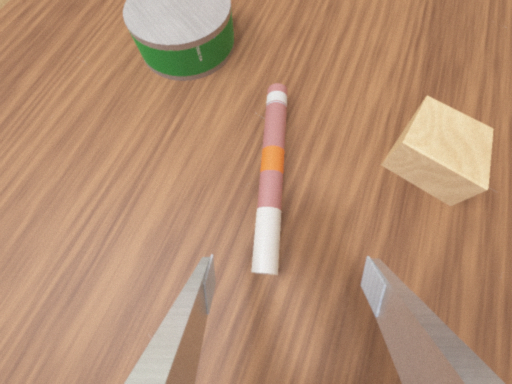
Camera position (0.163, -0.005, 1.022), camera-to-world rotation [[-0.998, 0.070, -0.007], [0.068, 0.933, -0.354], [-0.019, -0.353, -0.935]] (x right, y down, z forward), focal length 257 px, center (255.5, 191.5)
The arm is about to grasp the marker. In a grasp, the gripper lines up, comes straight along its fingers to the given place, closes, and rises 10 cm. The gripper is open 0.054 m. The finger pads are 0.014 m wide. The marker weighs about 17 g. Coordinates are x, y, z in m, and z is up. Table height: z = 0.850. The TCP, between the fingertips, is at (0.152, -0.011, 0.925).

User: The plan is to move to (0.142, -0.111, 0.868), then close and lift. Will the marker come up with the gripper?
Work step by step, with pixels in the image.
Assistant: Open fingertips: (241, 127) and (317, 127)
Their height above the table: 0.018 m
Way in: clear.
The fingers overlap it by 0.003 m from their tips.
They meet a corner or a slope.
That's too steep for friction to hold.
Answer: No.
